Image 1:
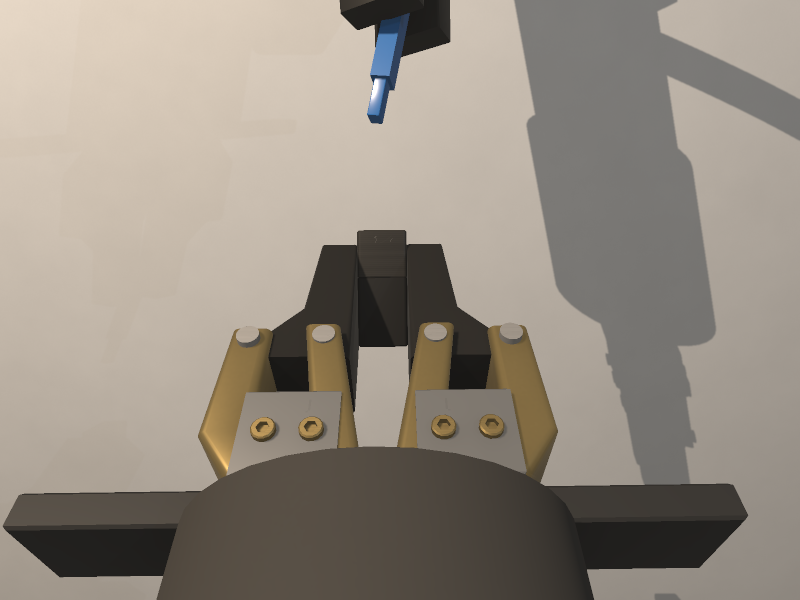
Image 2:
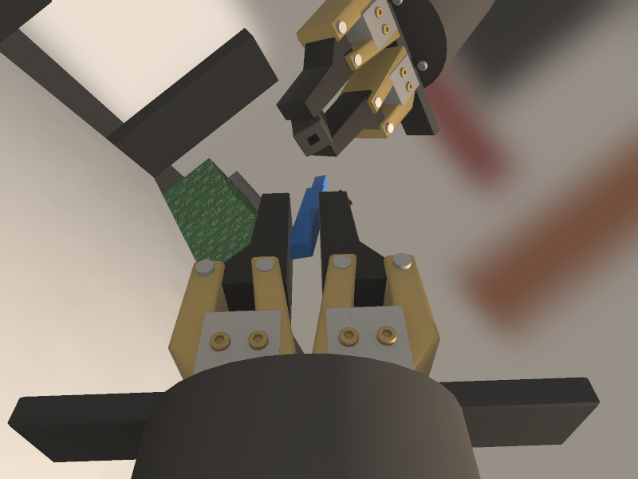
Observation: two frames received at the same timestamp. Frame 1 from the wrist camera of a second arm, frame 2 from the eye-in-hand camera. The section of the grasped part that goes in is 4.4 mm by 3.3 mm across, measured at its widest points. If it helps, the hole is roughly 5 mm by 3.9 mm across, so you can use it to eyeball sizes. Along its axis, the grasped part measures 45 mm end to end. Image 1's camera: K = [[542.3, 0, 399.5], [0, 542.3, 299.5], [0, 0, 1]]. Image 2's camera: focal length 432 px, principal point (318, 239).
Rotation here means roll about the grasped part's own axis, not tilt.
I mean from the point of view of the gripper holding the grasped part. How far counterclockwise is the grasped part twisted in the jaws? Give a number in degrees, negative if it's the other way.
15
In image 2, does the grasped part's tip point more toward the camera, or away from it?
Away
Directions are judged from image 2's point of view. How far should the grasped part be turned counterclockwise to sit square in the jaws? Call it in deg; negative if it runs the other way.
-15
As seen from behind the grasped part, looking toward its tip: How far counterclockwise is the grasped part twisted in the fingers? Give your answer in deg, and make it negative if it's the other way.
15
